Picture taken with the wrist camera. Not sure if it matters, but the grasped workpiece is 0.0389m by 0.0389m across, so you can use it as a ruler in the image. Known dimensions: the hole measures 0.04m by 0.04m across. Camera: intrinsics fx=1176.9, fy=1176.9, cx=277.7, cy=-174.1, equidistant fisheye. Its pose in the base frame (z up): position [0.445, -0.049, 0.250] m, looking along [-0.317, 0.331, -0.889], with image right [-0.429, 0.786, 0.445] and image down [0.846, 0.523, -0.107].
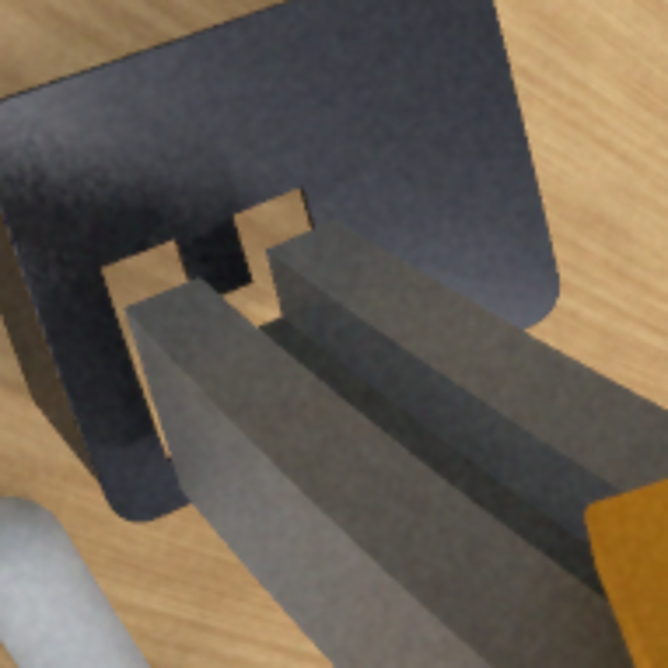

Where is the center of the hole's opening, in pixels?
(236, 326)
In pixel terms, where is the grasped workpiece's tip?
(257, 359)
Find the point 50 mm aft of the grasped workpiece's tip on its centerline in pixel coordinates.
(424, 502)
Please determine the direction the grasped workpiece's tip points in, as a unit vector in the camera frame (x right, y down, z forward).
[-0.46, -0.03, 0.89]
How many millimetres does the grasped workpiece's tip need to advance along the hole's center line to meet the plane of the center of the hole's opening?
12.4 mm
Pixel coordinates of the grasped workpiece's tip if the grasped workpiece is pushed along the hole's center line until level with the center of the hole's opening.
(227, 339)
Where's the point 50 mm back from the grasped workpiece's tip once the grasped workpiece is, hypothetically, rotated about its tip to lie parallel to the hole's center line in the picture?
(420, 462)
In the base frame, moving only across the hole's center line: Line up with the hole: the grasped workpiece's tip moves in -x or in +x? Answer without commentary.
-x
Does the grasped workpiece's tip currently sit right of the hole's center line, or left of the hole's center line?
left
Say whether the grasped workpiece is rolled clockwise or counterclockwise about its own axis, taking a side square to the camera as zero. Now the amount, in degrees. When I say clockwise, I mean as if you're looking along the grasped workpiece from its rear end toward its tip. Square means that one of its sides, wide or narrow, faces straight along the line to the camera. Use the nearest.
clockwise, 27.3°
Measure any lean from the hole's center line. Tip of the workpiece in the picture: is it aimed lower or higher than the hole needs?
higher
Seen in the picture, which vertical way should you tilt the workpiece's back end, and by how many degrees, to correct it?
Up, 7.8°
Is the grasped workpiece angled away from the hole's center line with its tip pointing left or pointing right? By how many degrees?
left, 1.5°
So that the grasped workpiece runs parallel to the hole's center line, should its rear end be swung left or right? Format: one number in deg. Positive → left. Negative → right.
1.5
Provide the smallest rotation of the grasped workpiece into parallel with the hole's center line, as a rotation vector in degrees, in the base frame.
[5, -6, 0]
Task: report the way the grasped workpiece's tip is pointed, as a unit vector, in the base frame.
[-0.11, -0.09, -0.99]
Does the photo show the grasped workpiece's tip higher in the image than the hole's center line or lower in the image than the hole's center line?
lower
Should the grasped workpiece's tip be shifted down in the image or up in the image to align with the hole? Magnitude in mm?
up, 2.2 mm
